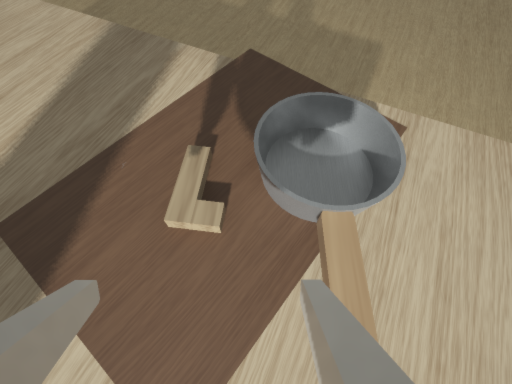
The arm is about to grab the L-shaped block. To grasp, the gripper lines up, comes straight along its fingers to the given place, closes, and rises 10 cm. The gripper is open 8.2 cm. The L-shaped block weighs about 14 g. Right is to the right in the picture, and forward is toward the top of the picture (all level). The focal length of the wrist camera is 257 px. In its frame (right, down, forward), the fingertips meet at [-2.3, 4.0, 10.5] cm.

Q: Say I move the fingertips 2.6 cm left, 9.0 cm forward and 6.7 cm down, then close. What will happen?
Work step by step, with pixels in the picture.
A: Open fingertips: [142, 184] and [244, 185]
Their height above the table: 0.9 cm
Way in: clear.
The fingers overlap it by 1.1 cm from their tips.
Width at the pads: 2.0 cm
Once gripped, the pads press on it head-on.
Weight: about 14 g
Center of mass: [194, 191]
The pads can hold that.
Answer: It's held firmly, and lifts cleanly.

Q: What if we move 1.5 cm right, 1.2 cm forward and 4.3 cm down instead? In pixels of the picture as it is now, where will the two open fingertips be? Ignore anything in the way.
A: [169, 280] and [312, 280]

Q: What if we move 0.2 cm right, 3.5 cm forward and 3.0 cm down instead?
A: [147, 234] and [290, 234]
